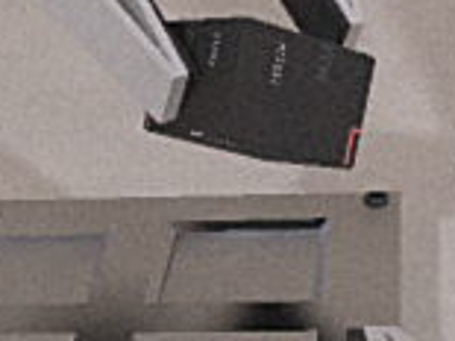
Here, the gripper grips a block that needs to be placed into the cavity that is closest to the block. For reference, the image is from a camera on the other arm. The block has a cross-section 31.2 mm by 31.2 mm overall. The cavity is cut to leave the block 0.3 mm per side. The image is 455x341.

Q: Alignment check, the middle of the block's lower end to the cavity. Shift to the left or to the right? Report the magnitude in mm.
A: 2.8 mm left

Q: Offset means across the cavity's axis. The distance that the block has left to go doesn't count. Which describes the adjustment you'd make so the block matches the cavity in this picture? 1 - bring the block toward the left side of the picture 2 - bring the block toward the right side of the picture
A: 1

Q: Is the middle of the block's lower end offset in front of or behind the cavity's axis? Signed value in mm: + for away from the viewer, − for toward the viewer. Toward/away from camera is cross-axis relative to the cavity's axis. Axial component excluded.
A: -0.6

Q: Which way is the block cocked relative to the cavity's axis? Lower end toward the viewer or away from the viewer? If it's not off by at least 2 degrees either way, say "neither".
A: Toward

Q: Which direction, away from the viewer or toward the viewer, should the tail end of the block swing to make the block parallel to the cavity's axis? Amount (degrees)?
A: 28 degrees toward

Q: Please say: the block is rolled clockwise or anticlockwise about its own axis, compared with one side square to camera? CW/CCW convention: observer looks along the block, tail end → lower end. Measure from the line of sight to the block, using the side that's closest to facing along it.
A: Anticlockwise

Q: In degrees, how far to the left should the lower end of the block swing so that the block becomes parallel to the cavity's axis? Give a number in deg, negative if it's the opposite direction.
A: -16

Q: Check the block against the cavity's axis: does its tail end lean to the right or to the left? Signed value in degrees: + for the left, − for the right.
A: -16

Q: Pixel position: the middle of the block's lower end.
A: (245, 150)

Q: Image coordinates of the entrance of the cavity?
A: (240, 258)

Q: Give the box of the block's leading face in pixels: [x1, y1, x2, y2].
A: [146, 131, 348, 169]

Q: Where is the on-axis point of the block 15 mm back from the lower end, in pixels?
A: (261, 75)

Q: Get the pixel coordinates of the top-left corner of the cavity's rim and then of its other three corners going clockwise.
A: (175, 225), (319, 222), (311, 295), (154, 297)

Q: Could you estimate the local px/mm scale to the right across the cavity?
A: 4.7

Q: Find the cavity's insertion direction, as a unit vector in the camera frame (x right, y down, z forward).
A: [0.08, 0.81, 0.58]

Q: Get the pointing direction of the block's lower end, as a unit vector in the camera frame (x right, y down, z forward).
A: [-0.20, 0.97, 0.13]

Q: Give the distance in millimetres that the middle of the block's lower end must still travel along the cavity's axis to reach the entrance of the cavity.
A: 24.5 mm

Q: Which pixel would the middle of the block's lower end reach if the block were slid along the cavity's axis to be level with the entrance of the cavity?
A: (253, 258)

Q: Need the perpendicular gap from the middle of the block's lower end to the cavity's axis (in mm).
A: 2.9
